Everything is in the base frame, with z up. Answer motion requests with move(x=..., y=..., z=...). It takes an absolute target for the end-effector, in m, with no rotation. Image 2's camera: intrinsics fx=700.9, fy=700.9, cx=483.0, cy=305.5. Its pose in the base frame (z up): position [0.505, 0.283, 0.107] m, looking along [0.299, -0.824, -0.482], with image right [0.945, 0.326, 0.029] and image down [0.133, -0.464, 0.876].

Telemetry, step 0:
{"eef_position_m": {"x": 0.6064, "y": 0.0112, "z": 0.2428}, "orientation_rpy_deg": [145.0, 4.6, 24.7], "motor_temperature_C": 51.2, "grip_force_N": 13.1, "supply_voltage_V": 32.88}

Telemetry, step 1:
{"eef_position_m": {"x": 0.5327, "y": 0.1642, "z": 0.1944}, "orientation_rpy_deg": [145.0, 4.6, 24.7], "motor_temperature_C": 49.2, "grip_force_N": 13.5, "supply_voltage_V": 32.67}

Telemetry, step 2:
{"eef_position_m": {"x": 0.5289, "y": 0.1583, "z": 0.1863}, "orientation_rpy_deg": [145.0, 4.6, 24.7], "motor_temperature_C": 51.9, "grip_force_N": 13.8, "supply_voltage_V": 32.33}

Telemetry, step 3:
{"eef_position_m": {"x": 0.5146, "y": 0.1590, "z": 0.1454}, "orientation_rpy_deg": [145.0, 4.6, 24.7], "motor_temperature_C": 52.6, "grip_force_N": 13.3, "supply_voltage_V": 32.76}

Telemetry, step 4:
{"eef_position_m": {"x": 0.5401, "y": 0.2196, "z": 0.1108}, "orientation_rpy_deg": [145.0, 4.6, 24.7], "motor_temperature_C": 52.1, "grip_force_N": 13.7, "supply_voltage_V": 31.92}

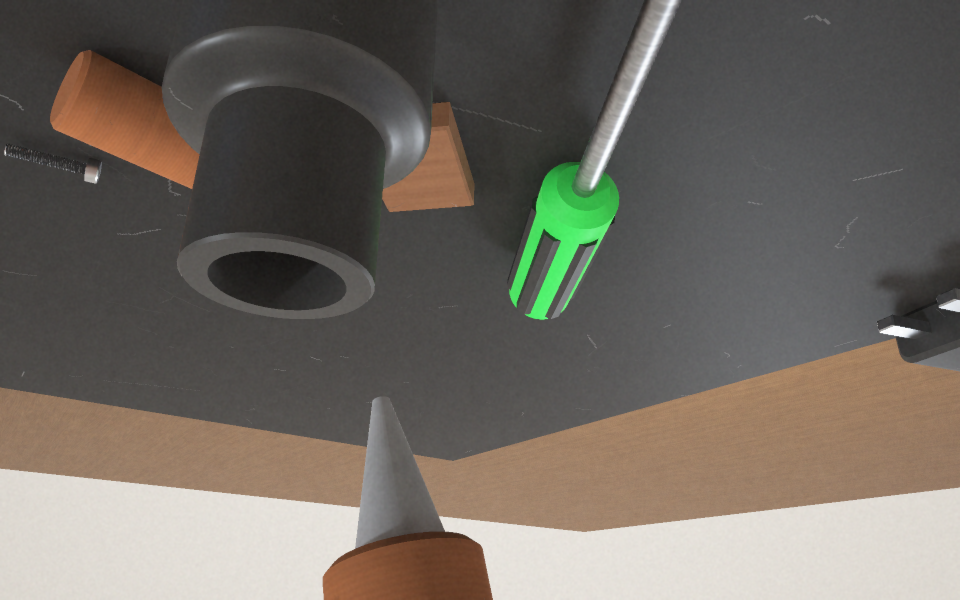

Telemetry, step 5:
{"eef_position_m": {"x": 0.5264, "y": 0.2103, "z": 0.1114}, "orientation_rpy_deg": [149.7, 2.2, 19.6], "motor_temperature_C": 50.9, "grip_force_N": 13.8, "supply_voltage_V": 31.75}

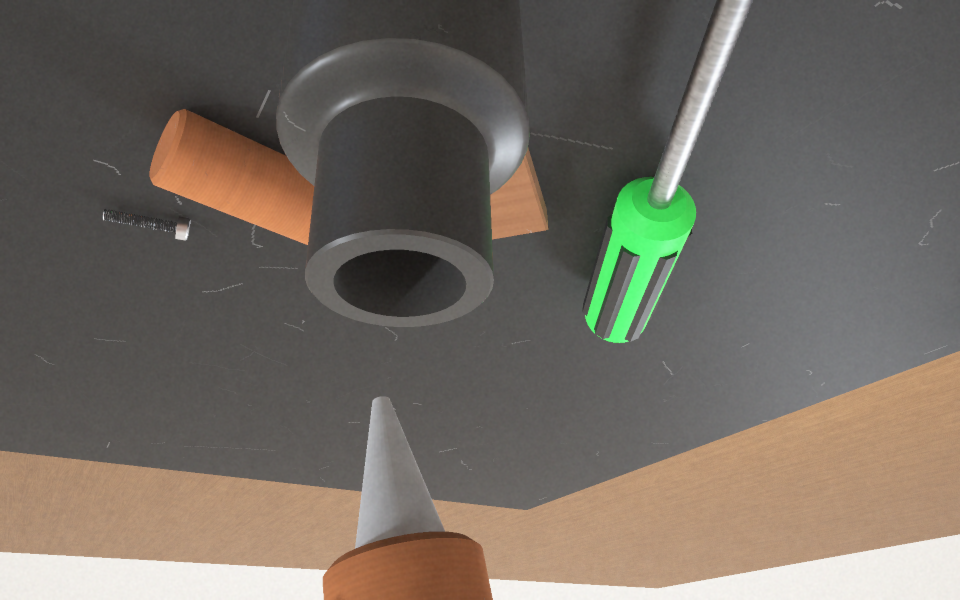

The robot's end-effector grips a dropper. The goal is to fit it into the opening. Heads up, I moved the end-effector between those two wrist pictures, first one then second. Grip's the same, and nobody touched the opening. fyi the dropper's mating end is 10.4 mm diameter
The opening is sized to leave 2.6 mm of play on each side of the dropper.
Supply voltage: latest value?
31.75 V
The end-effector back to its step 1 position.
move(x=0.5327, y=0.1642, z=0.1944)
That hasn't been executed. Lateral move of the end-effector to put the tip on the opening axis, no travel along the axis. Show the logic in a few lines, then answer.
Now at {"x": 0.5264, "y": 0.2103, "z": 0.1114}
Move by {"x": 0.0003, "y": 0.0075, "z": 0.0000}
x: 0.5264 + 0.0003 = 0.5267
y: 0.2103 + 0.0075 = 0.2178
z: 0.1114 + 0.0000 = 0.1114
So: move(x=0.5267, y=0.2178, z=0.1114)
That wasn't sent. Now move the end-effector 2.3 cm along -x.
move(x=0.5034, y=0.2103, z=0.1114)
